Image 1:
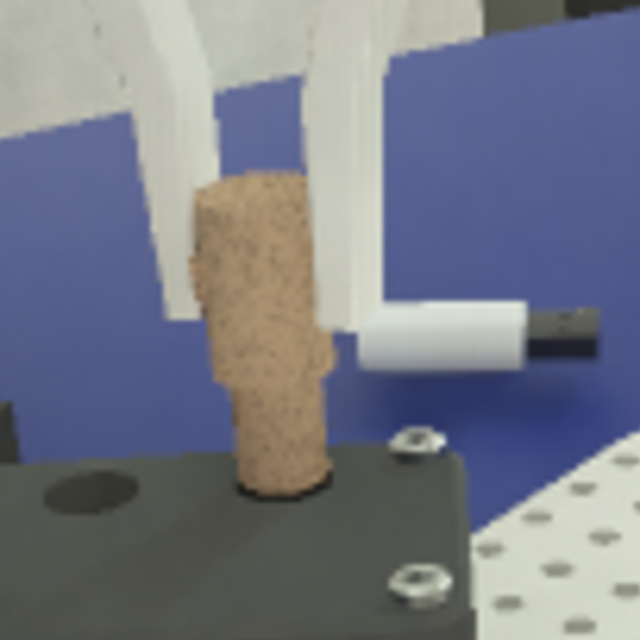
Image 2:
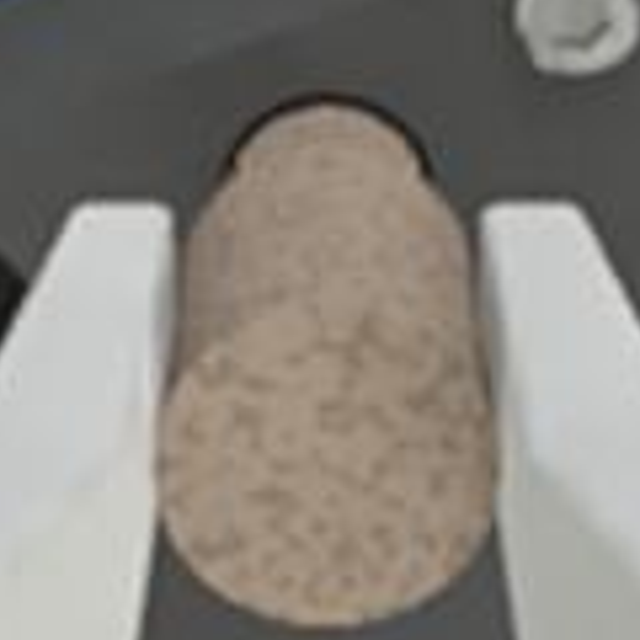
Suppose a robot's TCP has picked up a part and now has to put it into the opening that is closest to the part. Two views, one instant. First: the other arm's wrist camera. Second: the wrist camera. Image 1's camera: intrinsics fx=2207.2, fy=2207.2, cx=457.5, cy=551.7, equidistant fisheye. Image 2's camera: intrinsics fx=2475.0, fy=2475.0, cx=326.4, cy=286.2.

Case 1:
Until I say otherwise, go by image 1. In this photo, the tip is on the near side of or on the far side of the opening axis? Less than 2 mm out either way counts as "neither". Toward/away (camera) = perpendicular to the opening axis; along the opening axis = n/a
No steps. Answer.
neither

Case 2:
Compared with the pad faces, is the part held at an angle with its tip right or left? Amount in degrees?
0°
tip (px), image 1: (283, 474)
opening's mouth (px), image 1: (284, 481)
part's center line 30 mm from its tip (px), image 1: (260, 229)
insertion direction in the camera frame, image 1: [0.05, 0.89, 0.46]
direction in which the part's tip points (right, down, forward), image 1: [0.05, 0.89, 0.46]
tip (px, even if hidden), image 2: (326, 199)
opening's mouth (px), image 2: (327, 198)
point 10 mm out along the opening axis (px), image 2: (327, 261)
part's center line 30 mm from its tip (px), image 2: (327, 425)
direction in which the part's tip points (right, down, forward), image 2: [0.00, -0.35, 0.94]
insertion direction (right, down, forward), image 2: [0.00, -0.35, 0.94]
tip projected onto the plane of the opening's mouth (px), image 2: (326, 195)
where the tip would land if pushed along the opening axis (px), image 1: (284, 480)
